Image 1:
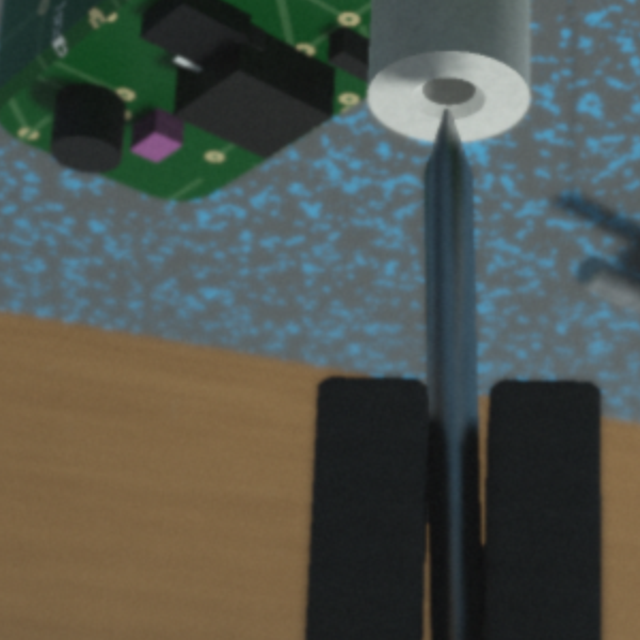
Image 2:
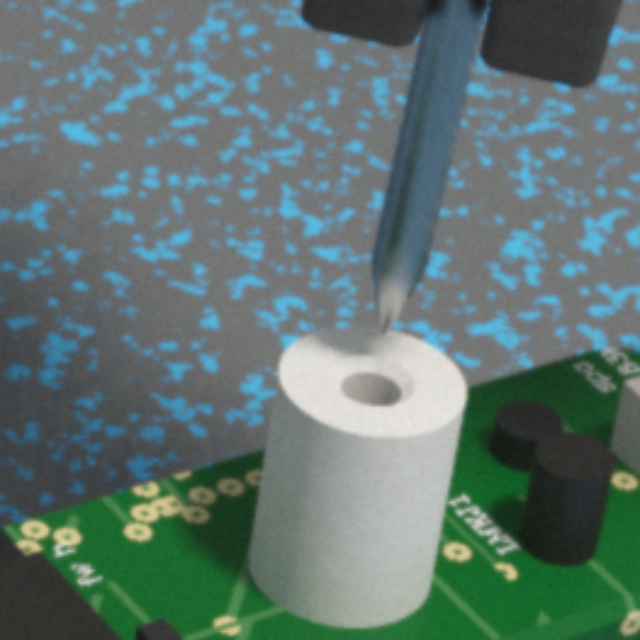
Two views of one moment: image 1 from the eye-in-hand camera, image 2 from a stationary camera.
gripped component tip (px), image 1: (446, 110)
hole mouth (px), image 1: (448, 99)
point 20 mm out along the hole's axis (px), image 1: (442, 348)
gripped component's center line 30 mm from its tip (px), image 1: (454, 507)
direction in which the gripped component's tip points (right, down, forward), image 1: [-0.01, -0.95, 0.31]
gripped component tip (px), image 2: (383, 331)
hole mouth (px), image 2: (372, 380)
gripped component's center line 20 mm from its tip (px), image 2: (443, 67)
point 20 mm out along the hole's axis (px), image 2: (419, 114)
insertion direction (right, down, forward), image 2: [-0.09, 0.82, 0.57]
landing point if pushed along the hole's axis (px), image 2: (378, 362)
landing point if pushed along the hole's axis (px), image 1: (447, 82)
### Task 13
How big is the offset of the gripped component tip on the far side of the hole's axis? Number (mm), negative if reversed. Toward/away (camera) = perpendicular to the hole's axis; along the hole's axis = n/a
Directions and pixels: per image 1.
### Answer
-2.1
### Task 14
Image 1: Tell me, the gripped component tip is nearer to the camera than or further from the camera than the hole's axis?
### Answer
nearer
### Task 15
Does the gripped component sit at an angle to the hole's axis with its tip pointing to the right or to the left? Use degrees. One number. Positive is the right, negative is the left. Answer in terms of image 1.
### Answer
-2.3
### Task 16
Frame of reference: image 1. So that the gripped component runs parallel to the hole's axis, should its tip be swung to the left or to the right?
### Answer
right
